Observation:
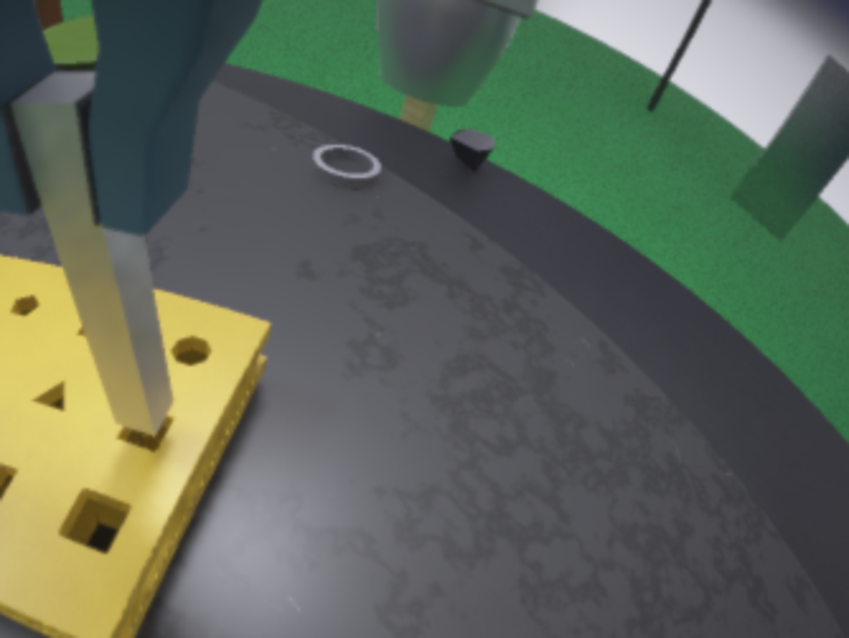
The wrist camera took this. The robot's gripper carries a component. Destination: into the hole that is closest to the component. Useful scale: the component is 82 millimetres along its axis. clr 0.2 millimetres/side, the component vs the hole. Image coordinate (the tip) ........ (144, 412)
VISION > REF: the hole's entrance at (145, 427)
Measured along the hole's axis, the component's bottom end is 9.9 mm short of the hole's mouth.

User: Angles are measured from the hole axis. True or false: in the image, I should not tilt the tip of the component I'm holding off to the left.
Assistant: False
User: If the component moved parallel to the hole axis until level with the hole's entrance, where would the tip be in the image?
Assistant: (148, 434)
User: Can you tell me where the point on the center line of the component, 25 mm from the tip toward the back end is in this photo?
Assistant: (126, 342)
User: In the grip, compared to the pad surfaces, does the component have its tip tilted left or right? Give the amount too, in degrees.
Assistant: right, 3°
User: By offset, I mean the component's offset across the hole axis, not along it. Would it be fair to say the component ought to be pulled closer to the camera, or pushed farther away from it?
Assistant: pushed
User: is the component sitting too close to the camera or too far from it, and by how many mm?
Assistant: too close to the camera, 2 mm
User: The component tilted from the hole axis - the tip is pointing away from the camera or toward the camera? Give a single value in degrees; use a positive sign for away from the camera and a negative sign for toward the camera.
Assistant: -1
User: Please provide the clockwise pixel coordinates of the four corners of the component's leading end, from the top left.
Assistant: (135, 390), (174, 401), (154, 436), (115, 423)
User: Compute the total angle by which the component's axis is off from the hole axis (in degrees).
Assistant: 3°
